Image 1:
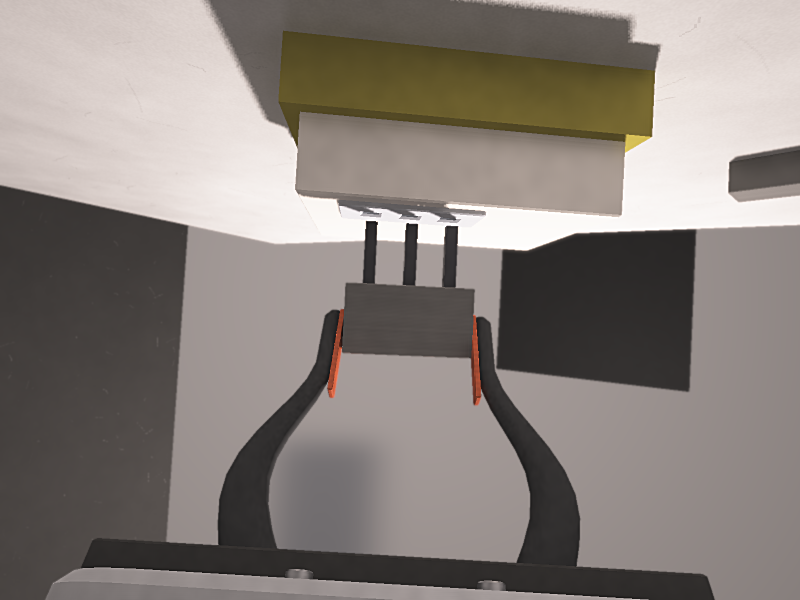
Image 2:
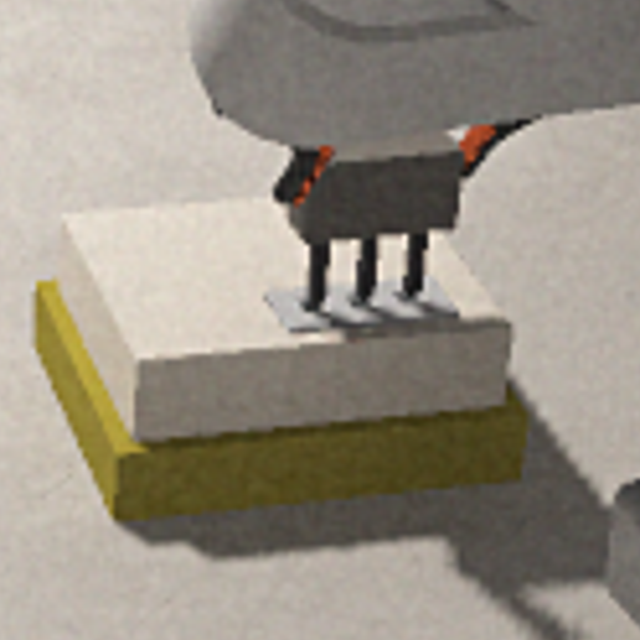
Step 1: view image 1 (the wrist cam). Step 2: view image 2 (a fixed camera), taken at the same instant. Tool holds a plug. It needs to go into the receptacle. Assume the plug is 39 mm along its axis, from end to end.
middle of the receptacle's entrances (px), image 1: (410, 217)
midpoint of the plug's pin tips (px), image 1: (411, 224)
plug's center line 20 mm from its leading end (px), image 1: (408, 291)
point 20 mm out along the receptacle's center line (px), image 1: (406, 283)
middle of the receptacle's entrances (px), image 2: (362, 301)
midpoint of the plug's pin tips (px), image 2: (364, 296)
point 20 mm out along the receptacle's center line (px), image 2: (370, 225)
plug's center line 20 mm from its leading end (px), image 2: (371, 219)
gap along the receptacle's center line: 2.5 mm
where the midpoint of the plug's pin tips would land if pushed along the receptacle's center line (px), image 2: (363, 306)
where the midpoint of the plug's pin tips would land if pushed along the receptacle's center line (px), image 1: (412, 216)
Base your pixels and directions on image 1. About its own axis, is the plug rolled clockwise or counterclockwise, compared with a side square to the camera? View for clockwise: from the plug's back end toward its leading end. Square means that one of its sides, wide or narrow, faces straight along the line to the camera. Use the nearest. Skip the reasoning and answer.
clockwise
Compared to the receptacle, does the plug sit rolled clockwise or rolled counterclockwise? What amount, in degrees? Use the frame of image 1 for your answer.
1° counterclockwise
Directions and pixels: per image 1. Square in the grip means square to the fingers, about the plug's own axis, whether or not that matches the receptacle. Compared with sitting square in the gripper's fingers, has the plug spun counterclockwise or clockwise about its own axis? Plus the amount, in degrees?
5° clockwise
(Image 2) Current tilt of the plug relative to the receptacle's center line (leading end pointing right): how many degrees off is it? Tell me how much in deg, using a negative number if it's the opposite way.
1
